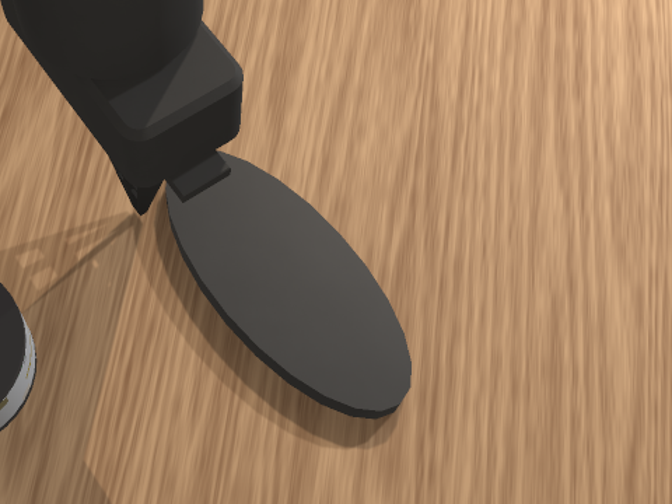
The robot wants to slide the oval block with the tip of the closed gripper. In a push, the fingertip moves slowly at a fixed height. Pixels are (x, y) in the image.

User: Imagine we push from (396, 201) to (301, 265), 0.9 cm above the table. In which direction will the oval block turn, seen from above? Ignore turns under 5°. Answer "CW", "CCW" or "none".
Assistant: none
